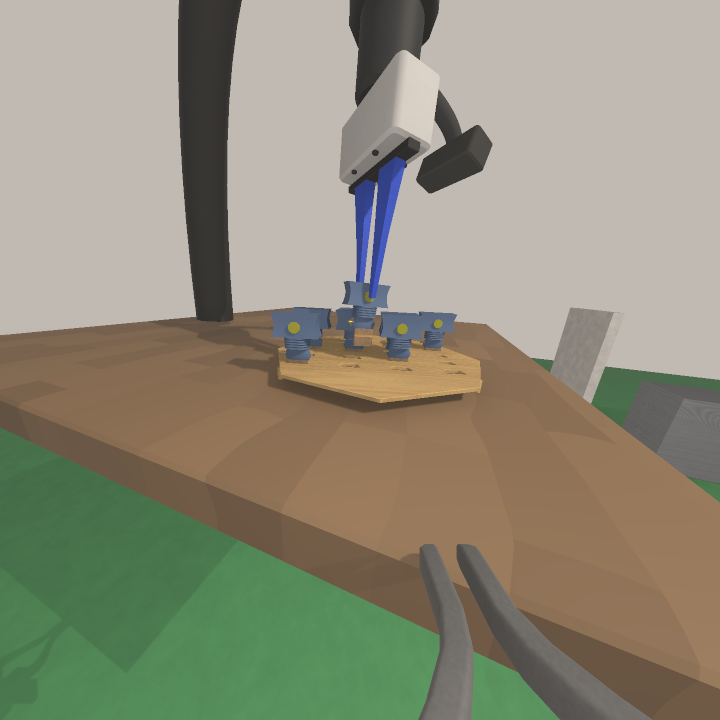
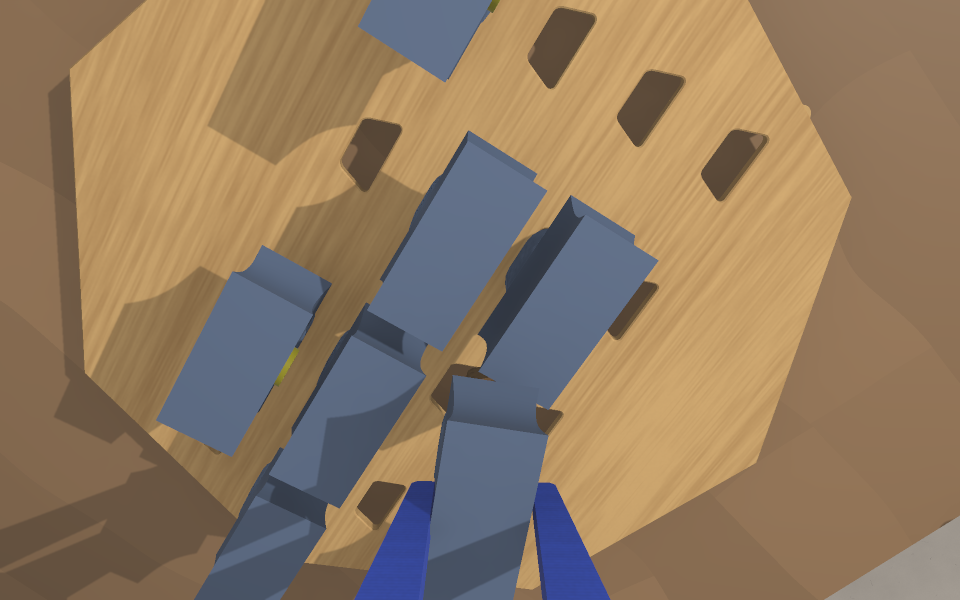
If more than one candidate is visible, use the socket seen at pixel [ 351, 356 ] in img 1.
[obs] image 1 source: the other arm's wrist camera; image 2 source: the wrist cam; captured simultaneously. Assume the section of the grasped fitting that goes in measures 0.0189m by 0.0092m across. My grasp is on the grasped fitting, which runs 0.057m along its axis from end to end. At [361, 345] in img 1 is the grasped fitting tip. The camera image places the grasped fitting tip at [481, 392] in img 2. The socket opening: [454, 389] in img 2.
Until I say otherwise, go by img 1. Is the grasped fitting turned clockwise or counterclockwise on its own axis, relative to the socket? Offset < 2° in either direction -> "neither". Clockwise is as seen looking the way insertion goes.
counterclockwise

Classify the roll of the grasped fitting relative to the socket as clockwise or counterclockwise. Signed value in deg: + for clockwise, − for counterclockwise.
-22

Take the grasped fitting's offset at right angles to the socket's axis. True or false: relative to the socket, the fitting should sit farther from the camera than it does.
True

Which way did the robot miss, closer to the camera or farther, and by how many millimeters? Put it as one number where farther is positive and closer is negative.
-4 mm

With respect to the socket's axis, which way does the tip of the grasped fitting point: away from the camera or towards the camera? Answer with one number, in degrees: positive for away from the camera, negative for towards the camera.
-3

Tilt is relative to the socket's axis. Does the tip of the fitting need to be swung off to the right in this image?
Yes.

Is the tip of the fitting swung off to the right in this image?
No.
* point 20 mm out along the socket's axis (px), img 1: [352, 337]
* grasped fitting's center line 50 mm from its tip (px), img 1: [366, 292]
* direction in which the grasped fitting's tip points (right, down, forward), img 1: [-0.09, 0.96, 0.25]
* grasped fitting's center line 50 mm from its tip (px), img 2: [479, 501]
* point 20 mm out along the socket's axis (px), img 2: [453, 425]
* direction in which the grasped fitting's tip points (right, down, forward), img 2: [0.01, -0.29, 0.96]
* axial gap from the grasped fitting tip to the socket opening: 13 mm
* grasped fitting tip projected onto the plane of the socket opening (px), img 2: [480, 370]
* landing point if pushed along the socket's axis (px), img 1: [360, 358]
